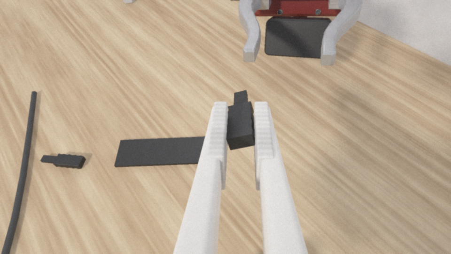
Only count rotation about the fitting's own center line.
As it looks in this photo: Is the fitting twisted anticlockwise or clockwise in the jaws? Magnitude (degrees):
Anticlockwise, 15°
